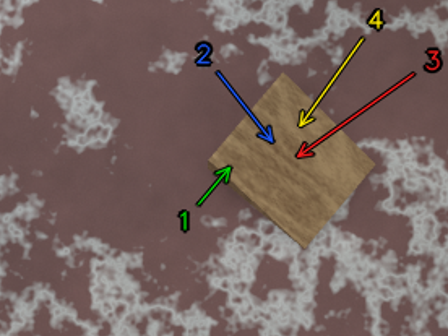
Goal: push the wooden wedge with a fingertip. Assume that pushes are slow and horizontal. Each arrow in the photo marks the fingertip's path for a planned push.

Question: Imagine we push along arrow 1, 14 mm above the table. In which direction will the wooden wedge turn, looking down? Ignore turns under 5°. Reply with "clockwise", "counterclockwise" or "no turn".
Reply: clockwise
